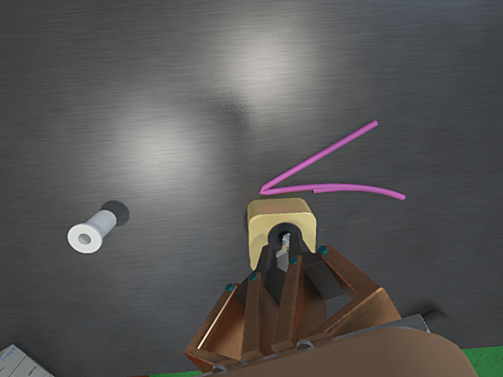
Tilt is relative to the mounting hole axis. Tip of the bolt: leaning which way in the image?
Right

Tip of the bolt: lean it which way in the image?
Left

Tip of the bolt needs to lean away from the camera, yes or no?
No

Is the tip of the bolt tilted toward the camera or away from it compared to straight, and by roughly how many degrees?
Away from the camera, 10°

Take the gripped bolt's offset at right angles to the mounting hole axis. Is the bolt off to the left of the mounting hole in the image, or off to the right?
It's off to the right.
